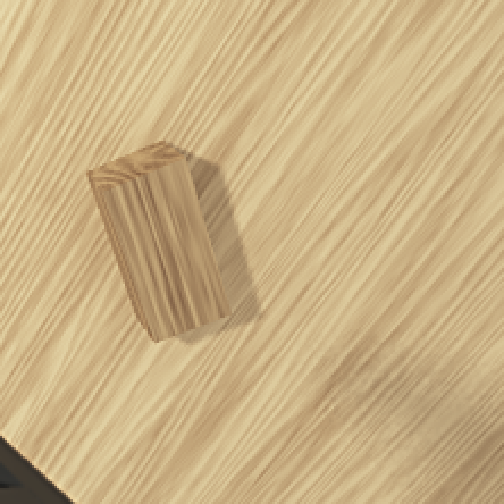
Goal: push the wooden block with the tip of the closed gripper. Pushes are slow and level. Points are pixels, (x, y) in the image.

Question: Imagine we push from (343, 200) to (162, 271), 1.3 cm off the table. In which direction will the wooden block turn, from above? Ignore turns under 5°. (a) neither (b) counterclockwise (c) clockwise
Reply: c
